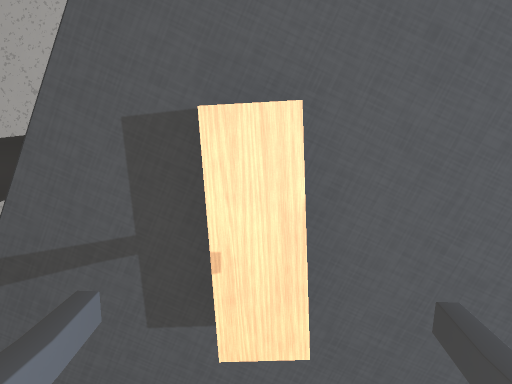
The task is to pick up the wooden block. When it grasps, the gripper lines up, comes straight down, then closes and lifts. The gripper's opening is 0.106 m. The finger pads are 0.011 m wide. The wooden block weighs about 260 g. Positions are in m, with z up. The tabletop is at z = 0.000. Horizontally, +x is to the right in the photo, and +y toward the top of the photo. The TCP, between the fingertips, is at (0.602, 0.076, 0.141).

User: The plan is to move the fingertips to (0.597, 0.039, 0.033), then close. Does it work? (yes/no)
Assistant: yes

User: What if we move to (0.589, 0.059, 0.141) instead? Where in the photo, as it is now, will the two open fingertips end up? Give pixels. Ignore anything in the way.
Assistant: (66, 353) and (388, 364)

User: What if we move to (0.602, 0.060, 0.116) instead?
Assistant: (131, 311) and (402, 320)
